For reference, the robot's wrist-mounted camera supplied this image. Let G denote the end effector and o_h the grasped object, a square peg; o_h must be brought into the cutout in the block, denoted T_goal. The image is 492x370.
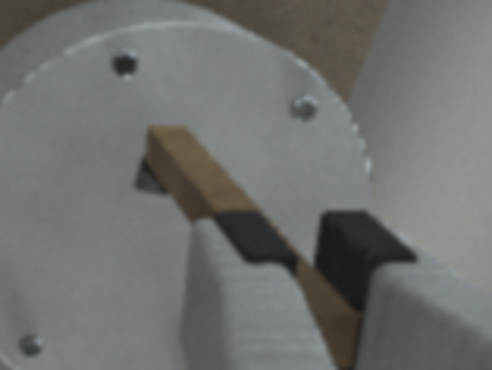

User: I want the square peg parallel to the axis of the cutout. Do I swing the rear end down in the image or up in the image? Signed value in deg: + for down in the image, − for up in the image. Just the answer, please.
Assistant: -3
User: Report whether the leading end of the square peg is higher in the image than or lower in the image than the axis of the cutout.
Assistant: higher
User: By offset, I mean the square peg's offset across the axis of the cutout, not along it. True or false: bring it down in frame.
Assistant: True
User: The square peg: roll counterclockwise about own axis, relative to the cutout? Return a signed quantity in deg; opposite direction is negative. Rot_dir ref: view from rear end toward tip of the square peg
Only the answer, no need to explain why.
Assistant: 15
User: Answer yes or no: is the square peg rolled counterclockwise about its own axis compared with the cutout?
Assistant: yes
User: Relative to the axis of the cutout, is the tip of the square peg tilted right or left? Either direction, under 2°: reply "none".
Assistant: none
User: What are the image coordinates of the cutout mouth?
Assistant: (155, 175)
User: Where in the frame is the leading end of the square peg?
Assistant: (164, 143)
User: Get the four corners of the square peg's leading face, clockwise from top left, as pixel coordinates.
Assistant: (147, 125), (185, 124), (182, 160), (143, 161)
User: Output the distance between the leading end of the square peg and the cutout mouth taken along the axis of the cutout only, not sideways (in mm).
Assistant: 6.6
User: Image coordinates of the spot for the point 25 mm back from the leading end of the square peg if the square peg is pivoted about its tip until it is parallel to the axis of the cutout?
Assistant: (198, 179)
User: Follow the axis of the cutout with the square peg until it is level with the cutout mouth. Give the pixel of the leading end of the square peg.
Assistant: (157, 134)
